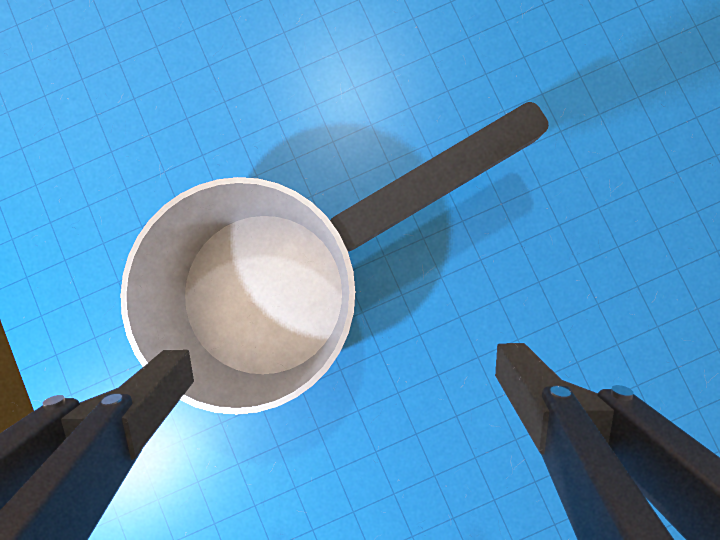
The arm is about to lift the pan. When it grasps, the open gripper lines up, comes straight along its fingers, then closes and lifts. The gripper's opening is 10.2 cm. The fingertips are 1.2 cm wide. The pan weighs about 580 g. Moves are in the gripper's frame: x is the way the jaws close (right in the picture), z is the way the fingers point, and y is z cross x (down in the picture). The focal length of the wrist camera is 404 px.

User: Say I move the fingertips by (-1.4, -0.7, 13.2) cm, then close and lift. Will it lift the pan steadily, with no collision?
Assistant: No.

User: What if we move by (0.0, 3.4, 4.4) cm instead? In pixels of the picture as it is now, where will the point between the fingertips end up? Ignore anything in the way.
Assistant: (351, 381)

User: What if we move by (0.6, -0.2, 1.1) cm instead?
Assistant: (359, 341)
